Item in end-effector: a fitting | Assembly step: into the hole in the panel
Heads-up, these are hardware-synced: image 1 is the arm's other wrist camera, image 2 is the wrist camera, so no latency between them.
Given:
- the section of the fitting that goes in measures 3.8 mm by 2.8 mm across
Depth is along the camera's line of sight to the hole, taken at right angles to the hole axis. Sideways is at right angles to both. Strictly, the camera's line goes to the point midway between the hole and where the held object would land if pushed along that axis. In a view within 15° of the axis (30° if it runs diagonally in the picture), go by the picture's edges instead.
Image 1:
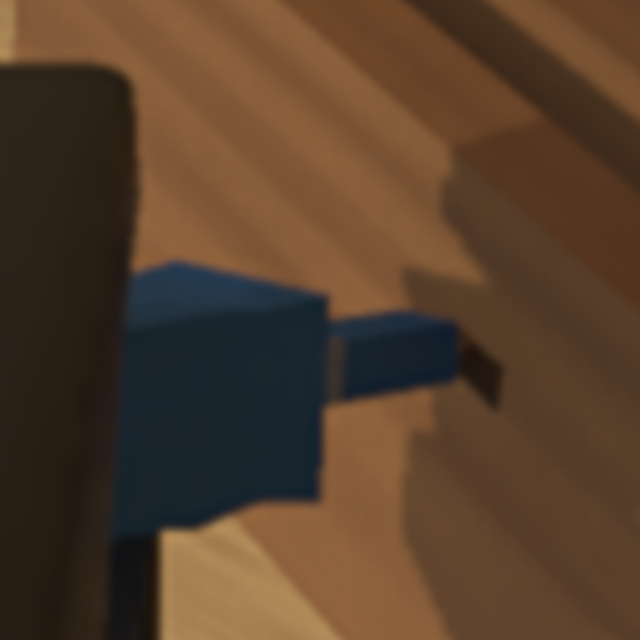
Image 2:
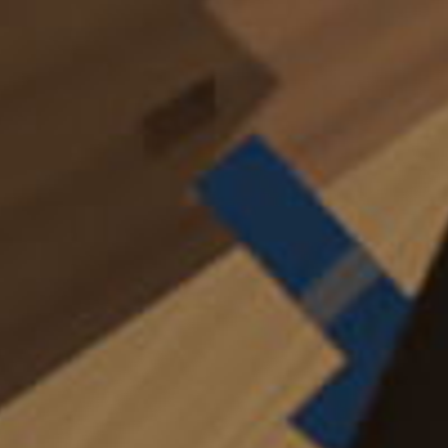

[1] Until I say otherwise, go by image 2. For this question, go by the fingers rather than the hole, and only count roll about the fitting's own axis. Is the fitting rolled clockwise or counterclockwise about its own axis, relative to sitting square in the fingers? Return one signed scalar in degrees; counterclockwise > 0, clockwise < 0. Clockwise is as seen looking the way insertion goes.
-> 28
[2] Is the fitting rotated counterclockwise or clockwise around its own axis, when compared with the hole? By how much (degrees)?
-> Counterclockwise, 27 deg
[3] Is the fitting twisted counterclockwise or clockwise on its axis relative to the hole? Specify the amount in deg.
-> Counterclockwise, 27 deg
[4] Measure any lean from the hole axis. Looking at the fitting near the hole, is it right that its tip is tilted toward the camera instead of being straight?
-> Yes
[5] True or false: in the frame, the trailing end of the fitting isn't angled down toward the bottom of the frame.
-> False
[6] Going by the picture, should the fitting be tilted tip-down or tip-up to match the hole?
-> tip-down
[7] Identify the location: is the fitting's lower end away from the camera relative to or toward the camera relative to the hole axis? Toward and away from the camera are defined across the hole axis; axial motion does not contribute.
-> Away
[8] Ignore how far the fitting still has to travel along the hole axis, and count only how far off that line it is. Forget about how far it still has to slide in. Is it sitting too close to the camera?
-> No
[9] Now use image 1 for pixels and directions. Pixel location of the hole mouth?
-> (472, 365)
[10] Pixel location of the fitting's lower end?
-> (430, 345)
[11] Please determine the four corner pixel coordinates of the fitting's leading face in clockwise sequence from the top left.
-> (403, 308), (459, 321), (457, 383), (400, 368)
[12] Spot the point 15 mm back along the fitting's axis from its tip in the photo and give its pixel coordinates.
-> (182, 386)
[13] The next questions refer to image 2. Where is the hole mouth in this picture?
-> (180, 118)
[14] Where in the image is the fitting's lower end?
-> (227, 163)
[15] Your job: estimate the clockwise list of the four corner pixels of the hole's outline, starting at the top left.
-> (140, 117), (213, 73), (217, 118), (146, 163)
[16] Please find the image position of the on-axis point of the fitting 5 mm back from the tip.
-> (297, 239)
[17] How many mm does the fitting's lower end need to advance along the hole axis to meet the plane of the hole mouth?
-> 2 mm
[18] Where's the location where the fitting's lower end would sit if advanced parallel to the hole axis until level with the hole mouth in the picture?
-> (197, 138)
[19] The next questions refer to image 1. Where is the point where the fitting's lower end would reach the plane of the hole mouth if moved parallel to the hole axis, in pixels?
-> (465, 324)
